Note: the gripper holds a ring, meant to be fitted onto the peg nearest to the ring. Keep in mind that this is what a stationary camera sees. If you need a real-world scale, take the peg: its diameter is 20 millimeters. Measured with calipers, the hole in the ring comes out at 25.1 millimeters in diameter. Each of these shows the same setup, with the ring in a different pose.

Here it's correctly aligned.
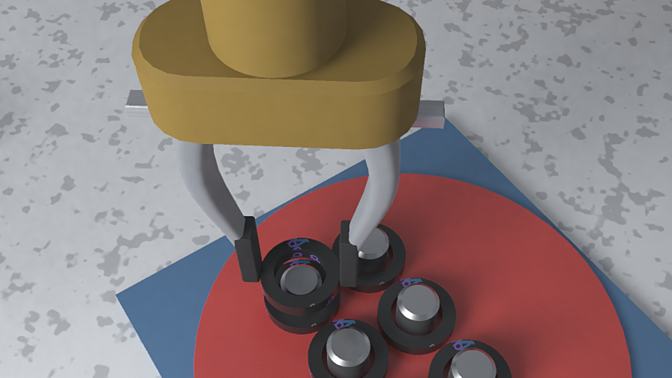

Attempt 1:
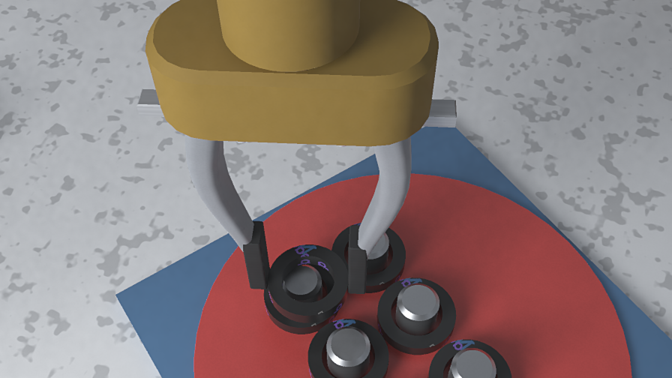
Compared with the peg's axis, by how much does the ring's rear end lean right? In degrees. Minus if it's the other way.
0

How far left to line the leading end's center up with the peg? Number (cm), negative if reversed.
0.3

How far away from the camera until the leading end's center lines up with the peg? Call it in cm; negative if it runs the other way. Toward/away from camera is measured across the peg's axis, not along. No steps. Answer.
0.4

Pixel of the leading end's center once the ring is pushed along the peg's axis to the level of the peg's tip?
[308, 287]

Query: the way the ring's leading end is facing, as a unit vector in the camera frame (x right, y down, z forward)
[0.01, 0.58, 0.81]

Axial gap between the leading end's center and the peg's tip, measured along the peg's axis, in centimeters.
0.0 cm

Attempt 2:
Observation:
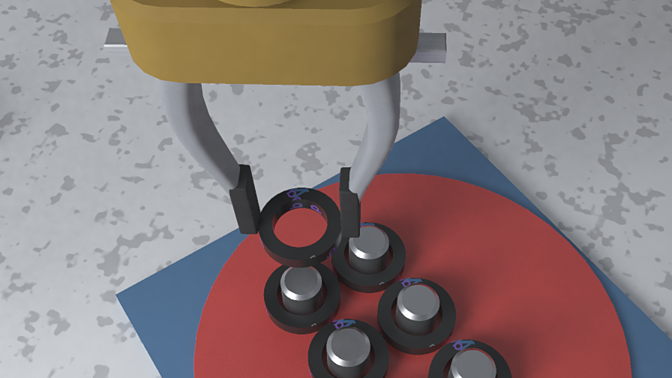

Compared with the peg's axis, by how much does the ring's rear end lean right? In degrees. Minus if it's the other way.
-2

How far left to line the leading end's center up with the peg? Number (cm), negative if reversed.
0.2

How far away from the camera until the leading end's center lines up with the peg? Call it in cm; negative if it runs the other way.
-1.1

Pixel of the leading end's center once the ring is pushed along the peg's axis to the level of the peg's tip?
[303, 260]

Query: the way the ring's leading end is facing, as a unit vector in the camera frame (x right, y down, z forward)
[0.04, 0.54, 0.84]

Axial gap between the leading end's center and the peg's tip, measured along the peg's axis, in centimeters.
2.6 cm

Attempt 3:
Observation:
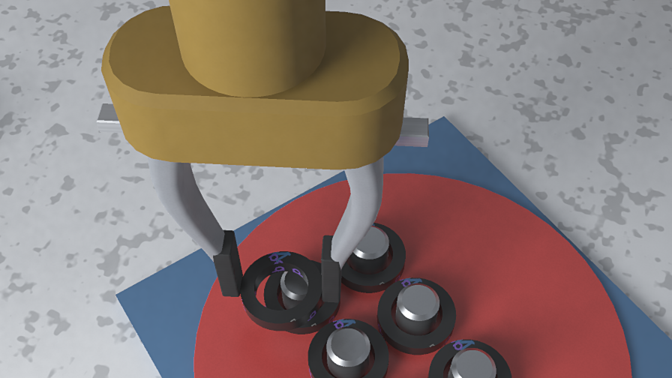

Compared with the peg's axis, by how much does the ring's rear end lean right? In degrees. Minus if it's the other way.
-1

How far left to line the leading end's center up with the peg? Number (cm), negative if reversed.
-0.9

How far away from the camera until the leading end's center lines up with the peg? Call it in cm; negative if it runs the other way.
0.9

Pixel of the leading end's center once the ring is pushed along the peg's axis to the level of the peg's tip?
[283, 298]

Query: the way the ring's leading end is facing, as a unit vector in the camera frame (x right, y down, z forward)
[0.04, 0.60, 0.80]

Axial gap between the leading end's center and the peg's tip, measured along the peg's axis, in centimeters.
0.4 cm

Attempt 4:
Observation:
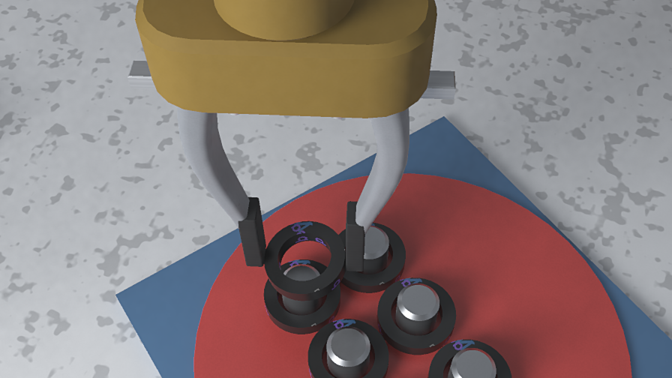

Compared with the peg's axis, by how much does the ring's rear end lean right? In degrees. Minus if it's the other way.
-7

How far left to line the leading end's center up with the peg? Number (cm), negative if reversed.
0.4

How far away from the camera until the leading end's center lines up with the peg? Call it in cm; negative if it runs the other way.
-0.2

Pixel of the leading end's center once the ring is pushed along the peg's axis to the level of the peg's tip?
[307, 275]

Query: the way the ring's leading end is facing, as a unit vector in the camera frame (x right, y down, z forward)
[0.13, 0.53, 0.84]

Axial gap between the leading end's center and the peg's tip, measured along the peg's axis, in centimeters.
1.0 cm

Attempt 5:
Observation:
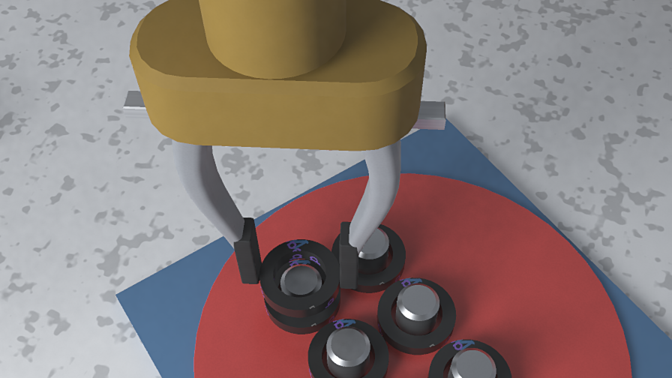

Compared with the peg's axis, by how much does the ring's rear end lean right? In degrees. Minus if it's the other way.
0

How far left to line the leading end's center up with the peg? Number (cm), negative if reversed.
0.0

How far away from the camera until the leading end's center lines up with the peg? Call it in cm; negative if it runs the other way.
0.2

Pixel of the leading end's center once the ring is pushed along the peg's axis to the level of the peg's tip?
[300, 283]

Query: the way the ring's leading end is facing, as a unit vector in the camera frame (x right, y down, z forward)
[0.01, 0.58, 0.81]

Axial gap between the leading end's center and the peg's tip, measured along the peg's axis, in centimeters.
0.2 cm
